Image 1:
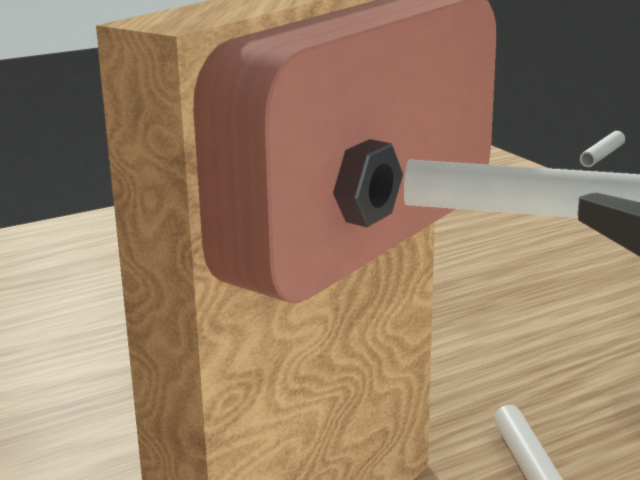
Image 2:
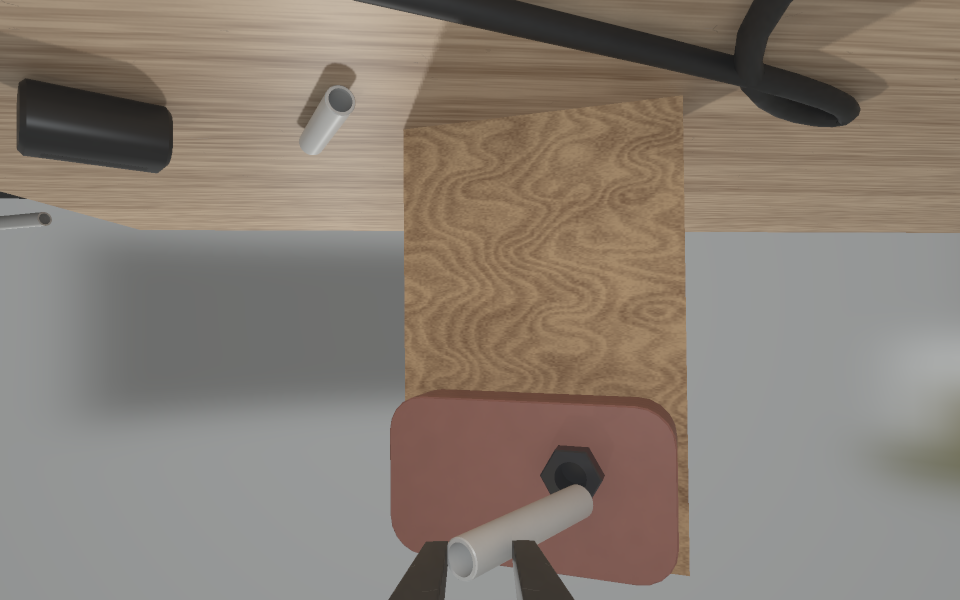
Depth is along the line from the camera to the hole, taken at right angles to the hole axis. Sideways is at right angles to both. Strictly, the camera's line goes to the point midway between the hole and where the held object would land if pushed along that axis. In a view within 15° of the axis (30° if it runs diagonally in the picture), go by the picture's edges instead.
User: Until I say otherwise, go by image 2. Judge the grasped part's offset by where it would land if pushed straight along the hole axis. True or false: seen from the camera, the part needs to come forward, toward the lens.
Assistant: True
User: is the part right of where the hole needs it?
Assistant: yes
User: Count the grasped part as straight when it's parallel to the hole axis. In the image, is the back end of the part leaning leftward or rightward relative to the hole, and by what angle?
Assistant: Leftward, 19.4°
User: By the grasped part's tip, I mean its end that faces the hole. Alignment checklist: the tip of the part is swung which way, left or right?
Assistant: right
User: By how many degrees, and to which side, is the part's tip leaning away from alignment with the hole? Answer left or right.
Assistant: 19.4 degrees, right
